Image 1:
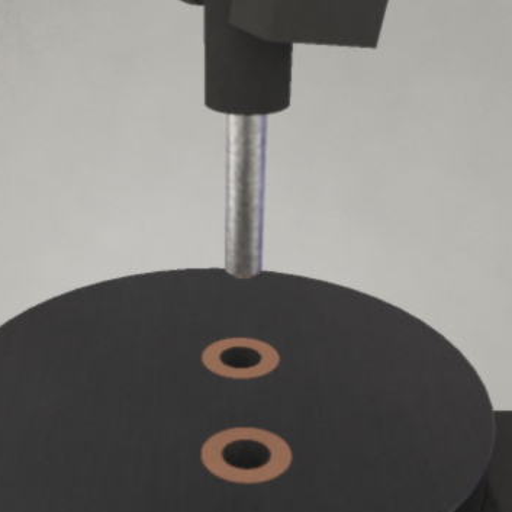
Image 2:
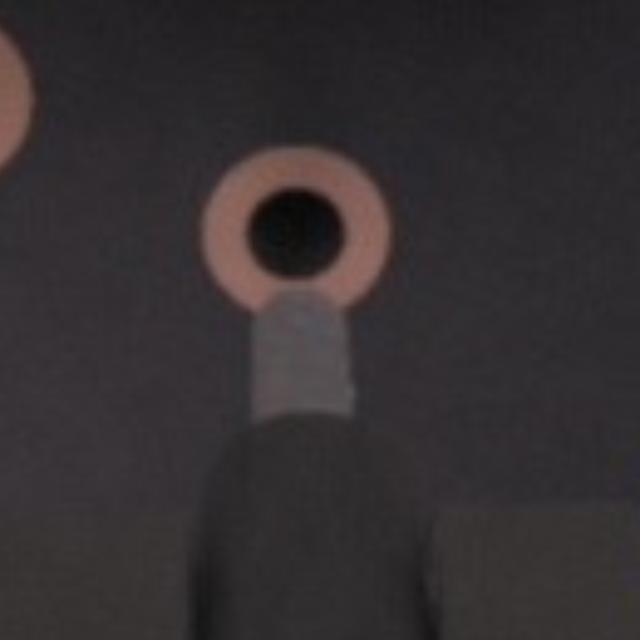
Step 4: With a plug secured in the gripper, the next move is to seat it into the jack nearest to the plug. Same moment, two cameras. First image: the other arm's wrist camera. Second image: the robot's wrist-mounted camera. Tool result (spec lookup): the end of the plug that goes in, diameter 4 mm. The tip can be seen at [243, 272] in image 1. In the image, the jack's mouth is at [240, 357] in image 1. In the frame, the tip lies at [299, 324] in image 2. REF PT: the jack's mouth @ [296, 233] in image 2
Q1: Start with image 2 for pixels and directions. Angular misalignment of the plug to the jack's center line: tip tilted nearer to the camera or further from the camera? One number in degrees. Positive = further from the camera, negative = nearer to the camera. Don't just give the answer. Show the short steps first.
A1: Tip at [299, 324]
20 mm back along its center line: [308, 532]
If it were straight, that would be at [308, 532]
The difference has a component of 0.0 px further from the camera
At about 23.88 px/mm, that's 0.0 / 23.88 = 0.0 mm
Its rear end leans asin(0.0 / 20) = 0° that way
Answer: 0
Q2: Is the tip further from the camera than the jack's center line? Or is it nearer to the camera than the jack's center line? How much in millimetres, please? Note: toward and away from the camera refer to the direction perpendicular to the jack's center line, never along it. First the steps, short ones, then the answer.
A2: Image 2: tip at [299, 324], jack at [296, 233]
Image 1: tip at [243, 272], jack at [240, 357]
Let g be the gap along the axis, d the offset away from image 2's camera, and s the offset to the right in image 2
s ≈ 0.0 mm
In image 2 it looks 3.9 mm out along the axis: 0.36 g + 0.93 d = 3.9
In image 1 it looks 9.0 mm out along the axis: 0.85 g + 0.24 d + 0.46 s = 9.0
Solving: g = 10.6 mm, d = 0.1 mm
Answer: further, 0.1 mm
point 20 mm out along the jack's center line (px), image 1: [244, 187]
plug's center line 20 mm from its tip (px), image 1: [247, 81]
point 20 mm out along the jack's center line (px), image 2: [303, 412]
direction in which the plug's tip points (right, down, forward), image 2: [-0.02, -0.40, 0.92]
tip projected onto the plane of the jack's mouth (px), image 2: [295, 235]
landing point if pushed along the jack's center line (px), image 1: [241, 357]
